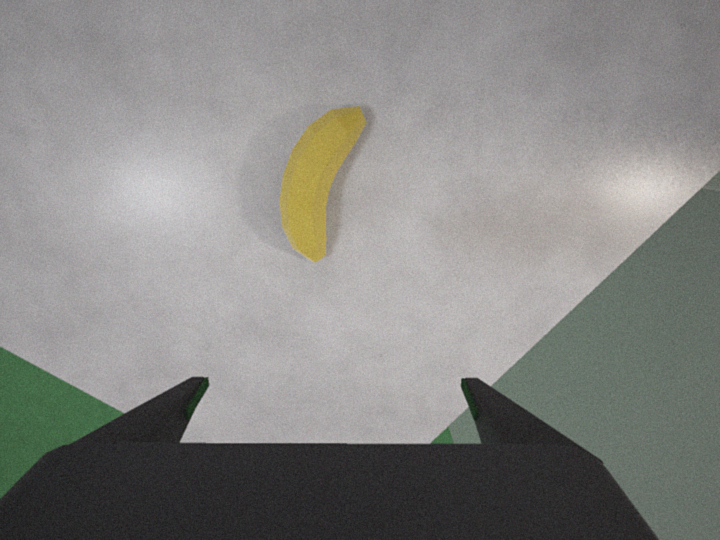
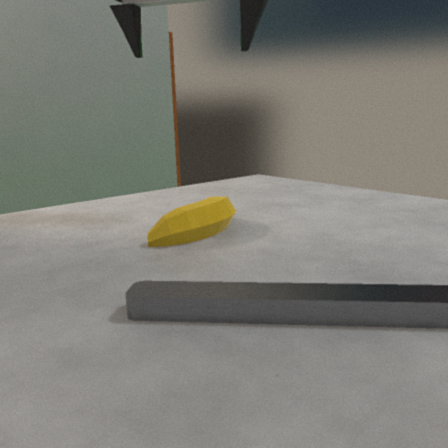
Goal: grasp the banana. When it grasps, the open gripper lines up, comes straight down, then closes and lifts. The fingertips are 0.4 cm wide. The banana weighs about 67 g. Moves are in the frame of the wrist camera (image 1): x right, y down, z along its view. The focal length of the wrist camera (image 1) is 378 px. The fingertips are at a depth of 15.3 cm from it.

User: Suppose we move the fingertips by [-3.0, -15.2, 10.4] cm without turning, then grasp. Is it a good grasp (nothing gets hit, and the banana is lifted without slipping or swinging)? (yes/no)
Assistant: no

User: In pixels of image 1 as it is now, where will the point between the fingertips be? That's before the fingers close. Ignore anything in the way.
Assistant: [301, 113]

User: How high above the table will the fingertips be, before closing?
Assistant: 1.4 cm

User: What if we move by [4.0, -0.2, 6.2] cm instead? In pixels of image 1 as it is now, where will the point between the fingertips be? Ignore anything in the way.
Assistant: [412, 346]

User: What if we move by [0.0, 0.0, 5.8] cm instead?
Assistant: [341, 350]

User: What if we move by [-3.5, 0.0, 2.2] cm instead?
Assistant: [261, 367]

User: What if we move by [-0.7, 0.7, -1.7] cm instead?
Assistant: [311, 414]
